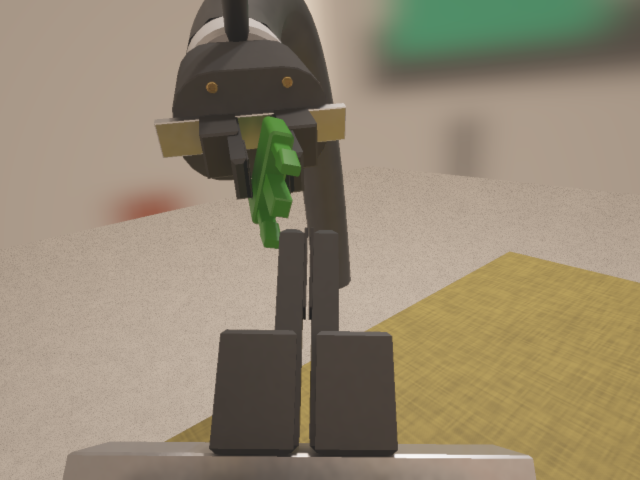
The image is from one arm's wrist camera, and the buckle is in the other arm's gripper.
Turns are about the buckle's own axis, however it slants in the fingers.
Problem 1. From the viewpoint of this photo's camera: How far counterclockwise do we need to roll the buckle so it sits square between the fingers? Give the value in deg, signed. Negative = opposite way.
17
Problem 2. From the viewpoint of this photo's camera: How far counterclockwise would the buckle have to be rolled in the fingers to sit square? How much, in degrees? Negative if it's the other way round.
17
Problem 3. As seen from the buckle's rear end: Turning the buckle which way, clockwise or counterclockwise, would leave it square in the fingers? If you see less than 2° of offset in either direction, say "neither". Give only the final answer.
clockwise
